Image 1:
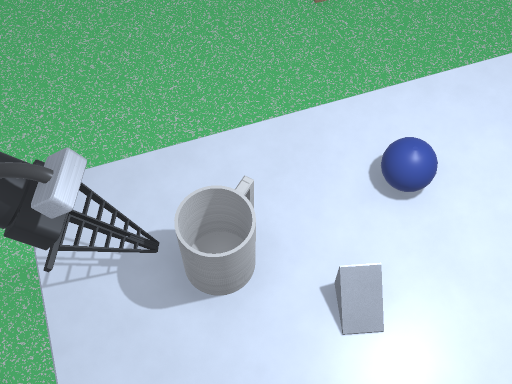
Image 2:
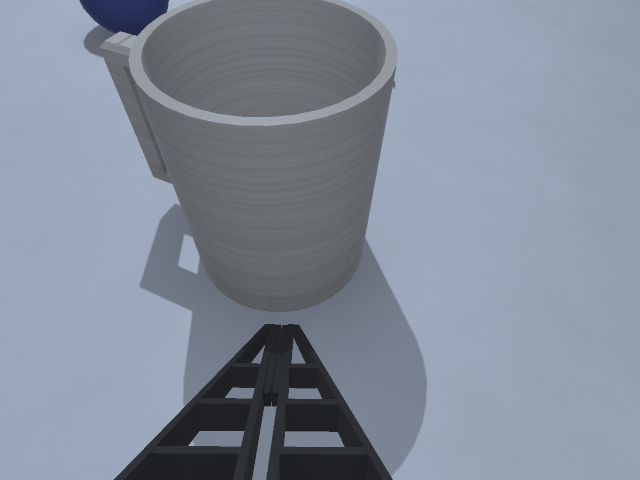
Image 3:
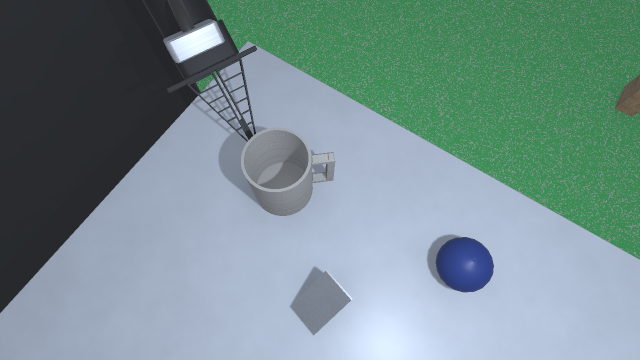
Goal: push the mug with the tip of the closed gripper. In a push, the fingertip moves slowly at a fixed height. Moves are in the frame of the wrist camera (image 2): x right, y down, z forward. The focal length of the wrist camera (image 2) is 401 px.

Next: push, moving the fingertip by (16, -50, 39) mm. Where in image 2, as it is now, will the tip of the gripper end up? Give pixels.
(326, 194)

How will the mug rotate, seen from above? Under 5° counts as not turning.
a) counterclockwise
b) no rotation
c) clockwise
a

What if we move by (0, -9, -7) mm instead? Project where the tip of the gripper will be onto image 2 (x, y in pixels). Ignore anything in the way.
(280, 307)

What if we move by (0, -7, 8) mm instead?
(284, 306)
